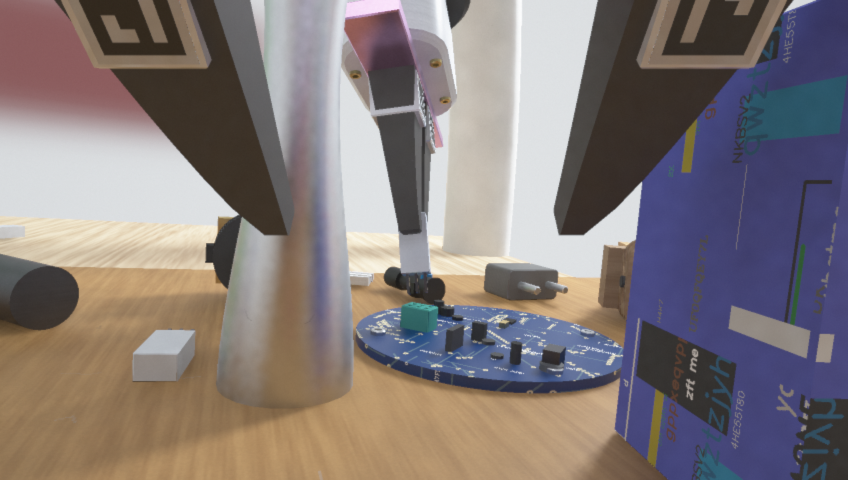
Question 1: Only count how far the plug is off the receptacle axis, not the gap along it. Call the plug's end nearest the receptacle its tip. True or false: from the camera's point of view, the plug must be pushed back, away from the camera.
False
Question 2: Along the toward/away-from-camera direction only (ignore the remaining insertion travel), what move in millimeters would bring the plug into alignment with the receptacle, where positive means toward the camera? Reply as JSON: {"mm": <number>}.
{"mm": 4.7}
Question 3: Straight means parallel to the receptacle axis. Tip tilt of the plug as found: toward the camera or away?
As found, the tip is tilted 17.0° toward the camera.
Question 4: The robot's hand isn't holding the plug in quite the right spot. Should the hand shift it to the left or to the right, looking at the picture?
It should shift it to the right.
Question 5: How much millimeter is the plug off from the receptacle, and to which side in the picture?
1.2 mm to the left
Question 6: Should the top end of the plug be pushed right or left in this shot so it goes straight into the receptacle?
Right.
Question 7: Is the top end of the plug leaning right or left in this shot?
Left.
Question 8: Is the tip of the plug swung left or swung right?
It's swung right.
